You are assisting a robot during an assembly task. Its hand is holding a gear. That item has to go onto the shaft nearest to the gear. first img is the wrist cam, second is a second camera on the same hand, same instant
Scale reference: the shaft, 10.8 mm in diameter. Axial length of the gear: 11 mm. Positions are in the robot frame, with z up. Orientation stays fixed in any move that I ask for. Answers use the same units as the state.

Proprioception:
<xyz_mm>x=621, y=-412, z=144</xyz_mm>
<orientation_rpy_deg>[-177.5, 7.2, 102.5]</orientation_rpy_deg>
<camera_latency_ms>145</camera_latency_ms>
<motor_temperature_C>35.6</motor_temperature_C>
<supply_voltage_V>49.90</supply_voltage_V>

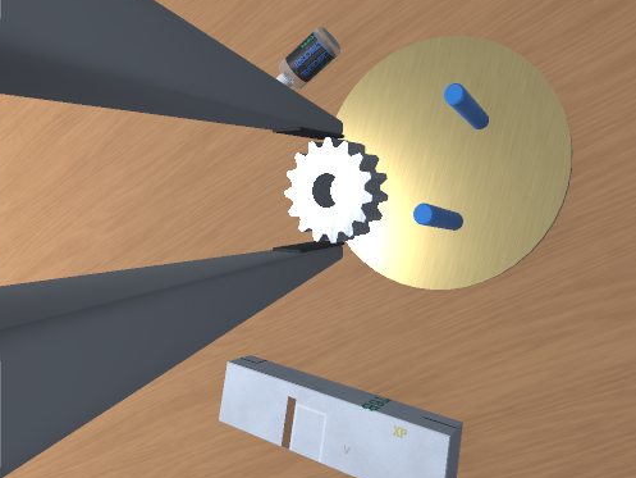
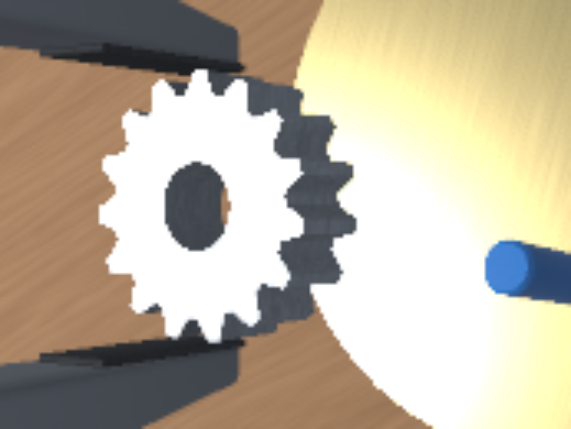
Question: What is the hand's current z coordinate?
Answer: 144
